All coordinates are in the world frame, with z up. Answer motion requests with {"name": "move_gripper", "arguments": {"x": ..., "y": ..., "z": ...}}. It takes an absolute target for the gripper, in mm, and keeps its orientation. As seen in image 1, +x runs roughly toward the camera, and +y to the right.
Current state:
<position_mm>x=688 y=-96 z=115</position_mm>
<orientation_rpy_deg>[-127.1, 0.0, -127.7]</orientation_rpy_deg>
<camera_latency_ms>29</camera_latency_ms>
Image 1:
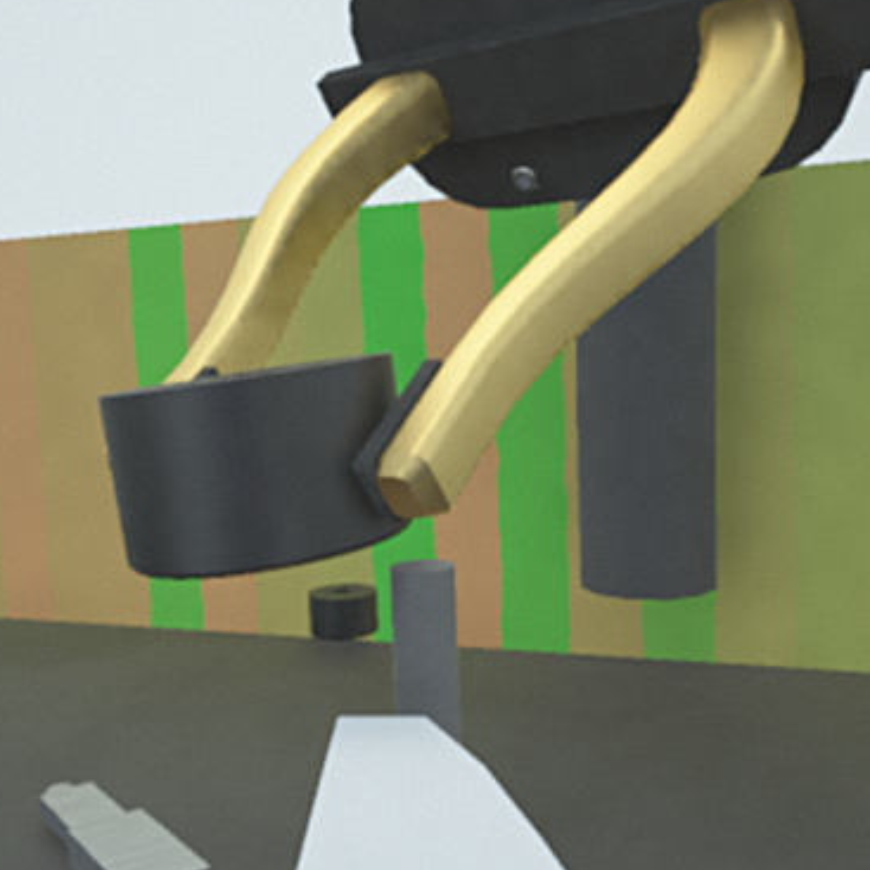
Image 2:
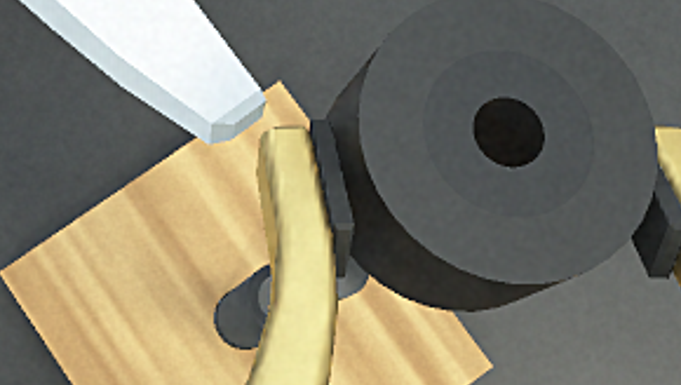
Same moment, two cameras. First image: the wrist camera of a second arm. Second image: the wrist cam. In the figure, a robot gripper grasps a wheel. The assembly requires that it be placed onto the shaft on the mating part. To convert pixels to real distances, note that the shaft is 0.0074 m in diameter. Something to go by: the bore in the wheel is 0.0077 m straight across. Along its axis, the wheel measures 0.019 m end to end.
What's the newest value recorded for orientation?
[-127.1, 0.0, -127.7]
